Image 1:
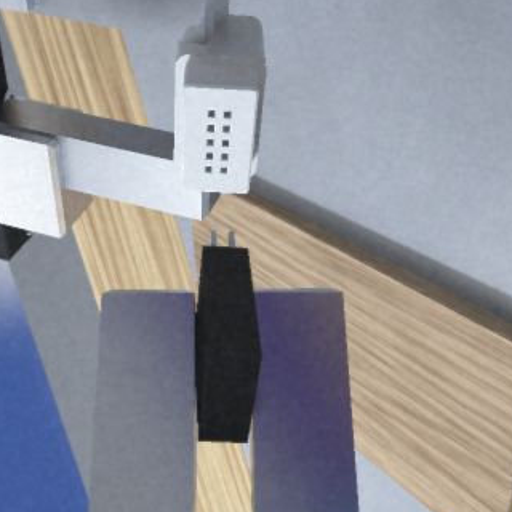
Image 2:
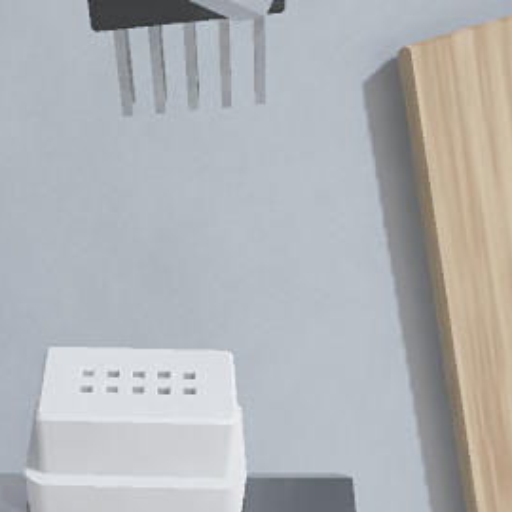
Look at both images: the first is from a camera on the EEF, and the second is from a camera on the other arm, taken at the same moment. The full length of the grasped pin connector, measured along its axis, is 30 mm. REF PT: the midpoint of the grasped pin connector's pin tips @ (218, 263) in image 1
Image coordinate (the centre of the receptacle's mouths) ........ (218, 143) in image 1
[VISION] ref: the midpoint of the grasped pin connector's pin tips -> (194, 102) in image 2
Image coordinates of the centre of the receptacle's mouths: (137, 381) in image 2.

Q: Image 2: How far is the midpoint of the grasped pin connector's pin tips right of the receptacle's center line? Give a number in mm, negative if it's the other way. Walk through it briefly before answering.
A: Tip at (194, 102), receptacle at (137, 381)
Gap along the axis ≈ 26.4 mm
Pushed straight in, it lands at (178, 380)
Its miss has a component of 41.3 px right
Scale that way ≈ 10.06 px/mm
Offset = 41.3 / 10.06 = 4.1 mm
Answer: 4.1
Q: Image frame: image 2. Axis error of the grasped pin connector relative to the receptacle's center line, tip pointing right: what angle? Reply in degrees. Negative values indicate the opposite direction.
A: 7
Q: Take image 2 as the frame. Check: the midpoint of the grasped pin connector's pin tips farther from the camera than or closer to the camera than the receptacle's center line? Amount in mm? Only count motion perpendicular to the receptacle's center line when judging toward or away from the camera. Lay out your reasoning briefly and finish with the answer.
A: Image 2: tip at (194, 102), receptacle at (137, 381)
Image 1: tip at (218, 263), receptacle at (218, 143)
Let g be the gap along the axis, d the offset away from image 2's camera, and s the offset to the right in image 2
s ≈ 4.1 mm
In image 2 it looks 21.3 mm out along the axis: 0.8 g + 0.6 d - 0.02 s = 21.3
In image 1 it looks 0.1 mm across the axis (right is positive): 1.0 d - 0.07 s = 0.1
Solving: g = 26.4 mm, d = 0.4 mm
Answer: Farther, 0.4 mm
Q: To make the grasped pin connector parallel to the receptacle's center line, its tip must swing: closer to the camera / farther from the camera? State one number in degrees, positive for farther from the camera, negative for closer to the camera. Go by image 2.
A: 2
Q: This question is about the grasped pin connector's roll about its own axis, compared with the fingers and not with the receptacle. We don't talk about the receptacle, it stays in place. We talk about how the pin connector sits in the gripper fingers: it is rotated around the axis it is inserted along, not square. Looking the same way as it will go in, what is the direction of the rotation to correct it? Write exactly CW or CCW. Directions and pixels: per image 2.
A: CCW
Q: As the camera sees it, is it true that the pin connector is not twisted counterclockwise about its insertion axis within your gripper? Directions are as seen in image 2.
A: Yes
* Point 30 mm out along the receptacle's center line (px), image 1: (218, 256)
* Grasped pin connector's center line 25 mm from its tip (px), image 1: (226, 375)
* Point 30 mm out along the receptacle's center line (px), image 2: (141, 52)
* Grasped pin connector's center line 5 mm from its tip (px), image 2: (189, 31)
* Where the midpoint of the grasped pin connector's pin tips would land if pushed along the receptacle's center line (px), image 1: (218, 165)
